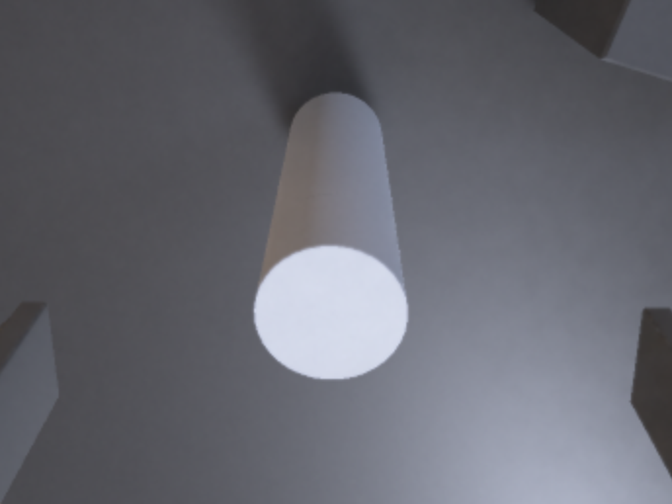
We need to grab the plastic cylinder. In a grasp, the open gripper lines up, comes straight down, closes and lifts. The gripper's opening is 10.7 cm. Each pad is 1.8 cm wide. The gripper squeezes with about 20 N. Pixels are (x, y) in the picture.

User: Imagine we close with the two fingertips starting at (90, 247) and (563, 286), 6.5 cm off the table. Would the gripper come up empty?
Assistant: No.
